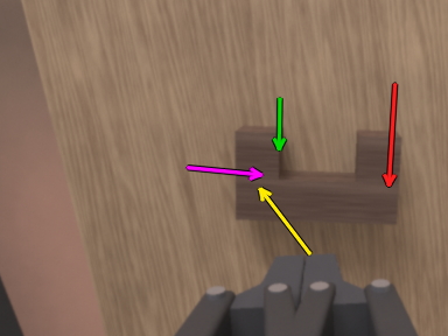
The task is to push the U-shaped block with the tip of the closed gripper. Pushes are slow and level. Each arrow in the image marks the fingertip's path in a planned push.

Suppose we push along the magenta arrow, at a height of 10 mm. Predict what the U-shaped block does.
It slides along with almost no turn.
